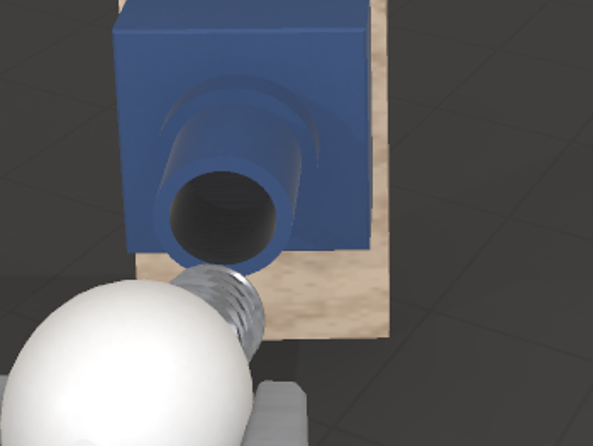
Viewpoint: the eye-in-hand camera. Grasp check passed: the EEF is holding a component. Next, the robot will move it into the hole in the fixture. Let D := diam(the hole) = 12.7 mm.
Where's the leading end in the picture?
[212, 318]
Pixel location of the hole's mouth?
[223, 218]
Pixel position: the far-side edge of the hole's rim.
[212, 263]
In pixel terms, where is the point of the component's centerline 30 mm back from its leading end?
[110, 428]
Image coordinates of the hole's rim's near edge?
[233, 172]
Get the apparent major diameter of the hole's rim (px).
107 px
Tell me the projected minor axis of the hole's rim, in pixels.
93 px
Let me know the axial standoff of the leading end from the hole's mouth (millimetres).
18.9 mm
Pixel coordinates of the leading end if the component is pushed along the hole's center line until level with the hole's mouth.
[234, 219]
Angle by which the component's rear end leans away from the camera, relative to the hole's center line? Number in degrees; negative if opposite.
-16
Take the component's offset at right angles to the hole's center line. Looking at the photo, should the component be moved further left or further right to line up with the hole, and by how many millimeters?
Further left, 1.4 mm
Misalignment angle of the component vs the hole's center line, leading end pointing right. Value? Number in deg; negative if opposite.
+13
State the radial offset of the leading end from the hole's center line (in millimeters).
1.4 mm
